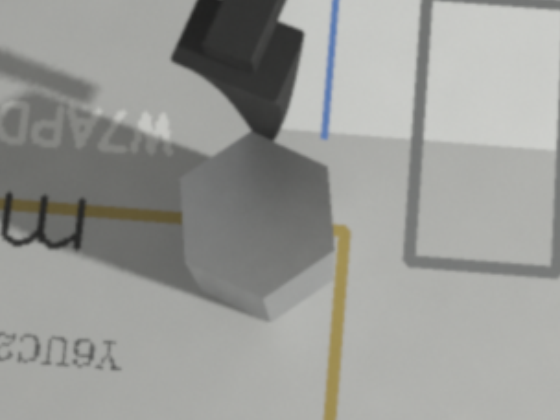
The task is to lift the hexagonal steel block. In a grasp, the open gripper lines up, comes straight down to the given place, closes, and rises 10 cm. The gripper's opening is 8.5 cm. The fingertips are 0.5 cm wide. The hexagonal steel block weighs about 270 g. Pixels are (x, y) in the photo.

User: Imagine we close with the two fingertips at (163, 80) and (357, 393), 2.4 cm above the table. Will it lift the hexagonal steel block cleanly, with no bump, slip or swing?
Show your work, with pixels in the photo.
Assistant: Way in: clear.
The fingers overlap it by 1.4 cm from their tips.
Width at the pads: 3.1 cm
Once gripped, the pads press on it head-on.
Weight: about 270 g
Center of mass: (261, 232), 0.1 cm horizontally from the middle of where it's gripped
The pads can hold that.
Answer: Yes
